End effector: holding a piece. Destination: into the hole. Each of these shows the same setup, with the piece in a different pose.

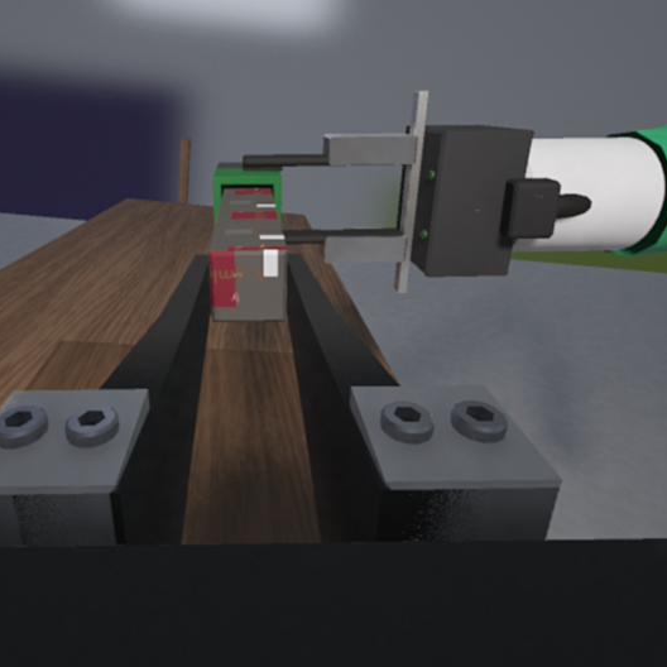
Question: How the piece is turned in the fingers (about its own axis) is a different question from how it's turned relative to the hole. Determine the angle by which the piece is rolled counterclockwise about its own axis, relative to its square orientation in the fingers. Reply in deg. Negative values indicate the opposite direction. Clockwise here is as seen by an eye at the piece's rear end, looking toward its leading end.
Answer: 0
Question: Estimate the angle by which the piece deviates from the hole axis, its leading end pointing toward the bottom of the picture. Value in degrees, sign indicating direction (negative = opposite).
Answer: 0
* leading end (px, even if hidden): [247, 211]
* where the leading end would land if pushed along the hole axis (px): [247, 210]

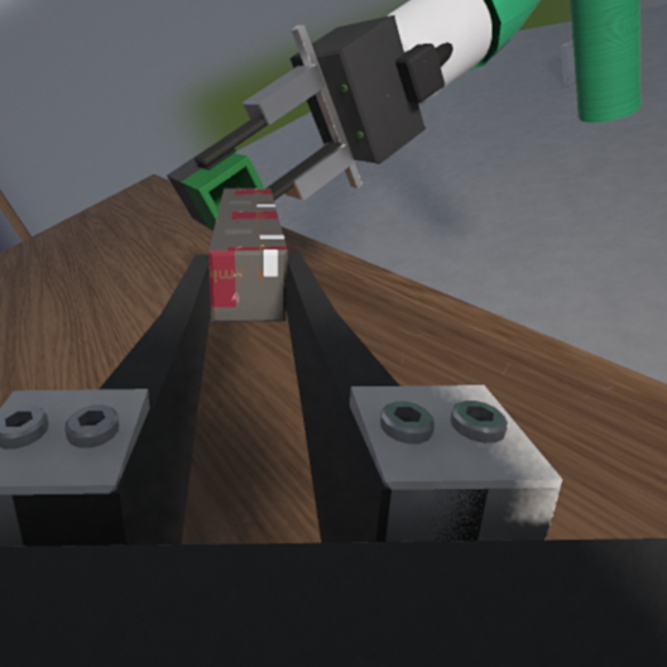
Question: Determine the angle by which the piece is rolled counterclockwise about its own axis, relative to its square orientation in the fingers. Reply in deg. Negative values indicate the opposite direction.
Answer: 0
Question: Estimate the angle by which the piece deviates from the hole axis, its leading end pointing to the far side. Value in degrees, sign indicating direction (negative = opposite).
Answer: +24
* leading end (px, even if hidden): [247, 211]
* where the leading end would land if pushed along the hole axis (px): [223, 200]

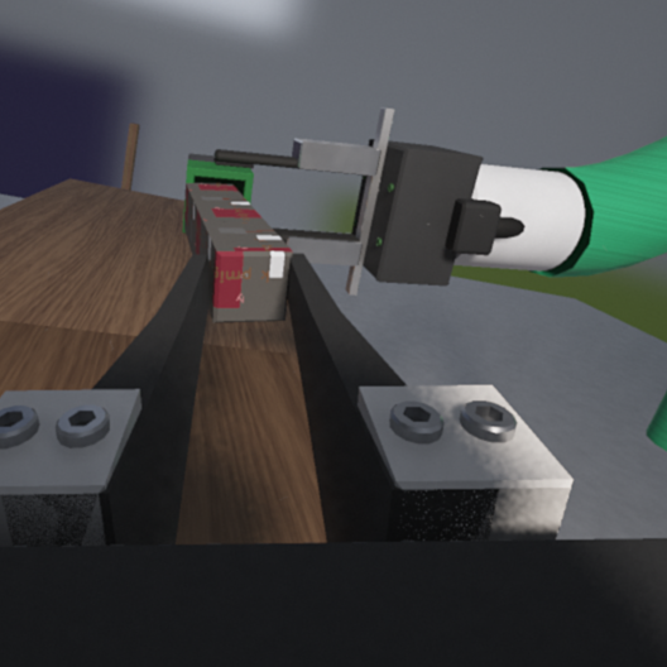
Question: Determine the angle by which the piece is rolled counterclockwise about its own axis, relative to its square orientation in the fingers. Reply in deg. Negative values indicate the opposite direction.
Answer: -5
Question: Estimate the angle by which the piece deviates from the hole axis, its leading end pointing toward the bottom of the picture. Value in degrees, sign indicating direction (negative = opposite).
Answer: -1
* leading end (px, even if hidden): [207, 206]
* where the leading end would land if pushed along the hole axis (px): [207, 201]

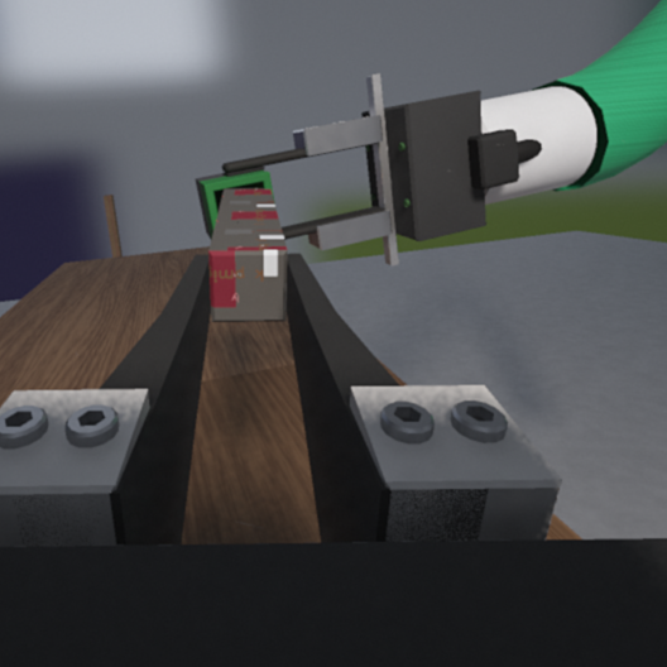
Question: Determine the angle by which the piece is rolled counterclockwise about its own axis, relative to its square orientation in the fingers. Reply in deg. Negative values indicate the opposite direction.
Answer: 0
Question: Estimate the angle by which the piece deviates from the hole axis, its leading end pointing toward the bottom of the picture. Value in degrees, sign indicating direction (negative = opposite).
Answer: -6
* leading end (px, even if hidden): [247, 211]
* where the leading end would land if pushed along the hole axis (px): [245, 209]

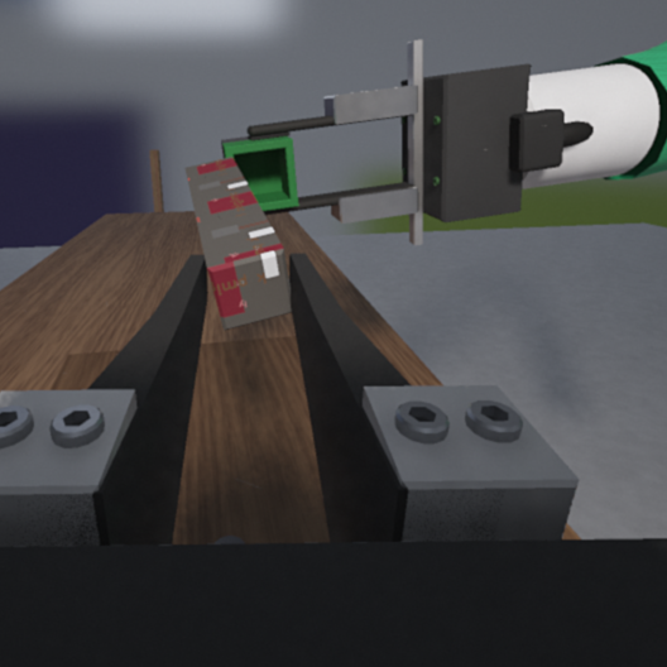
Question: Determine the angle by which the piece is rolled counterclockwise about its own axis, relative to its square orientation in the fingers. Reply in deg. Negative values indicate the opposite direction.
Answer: +10
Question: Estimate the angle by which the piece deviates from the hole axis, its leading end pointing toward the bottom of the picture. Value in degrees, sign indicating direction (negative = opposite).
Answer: -9
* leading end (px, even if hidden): [213, 184]
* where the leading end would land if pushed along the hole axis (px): [213, 182]
